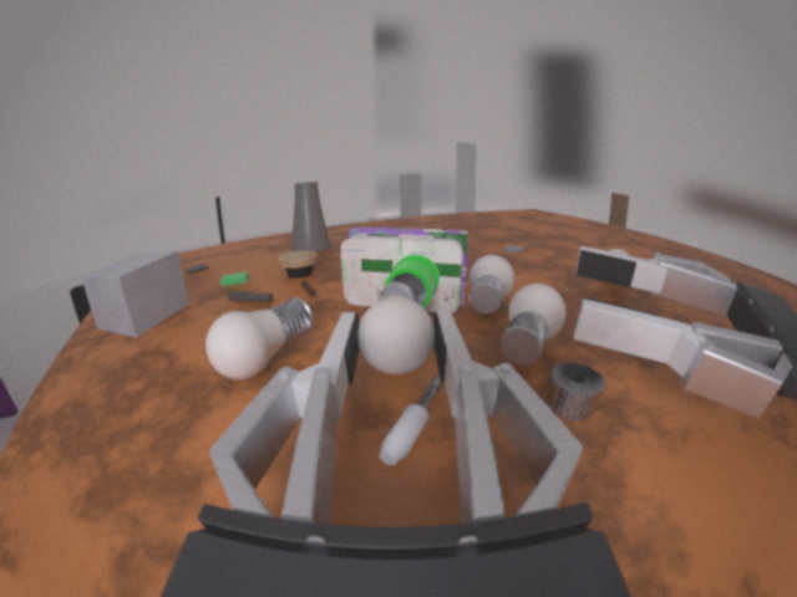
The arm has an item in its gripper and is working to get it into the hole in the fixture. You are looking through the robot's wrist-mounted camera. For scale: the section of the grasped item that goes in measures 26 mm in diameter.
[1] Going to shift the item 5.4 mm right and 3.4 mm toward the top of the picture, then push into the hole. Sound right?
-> Not yet. Tilt the item's back end 14° left, pivoting on its leading end. Then make that move, and push it straight in.
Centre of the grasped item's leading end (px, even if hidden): (397, 299)
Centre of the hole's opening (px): (407, 291)
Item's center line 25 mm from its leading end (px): (396, 314)
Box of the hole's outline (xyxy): [388, 272, 426, 309]
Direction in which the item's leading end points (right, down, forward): [0.00, -0.37, 0.93]
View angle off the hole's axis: 25°
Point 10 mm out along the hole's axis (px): (403, 296)
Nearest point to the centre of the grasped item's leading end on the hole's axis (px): (404, 295)
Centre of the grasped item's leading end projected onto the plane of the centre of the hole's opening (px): (399, 295)
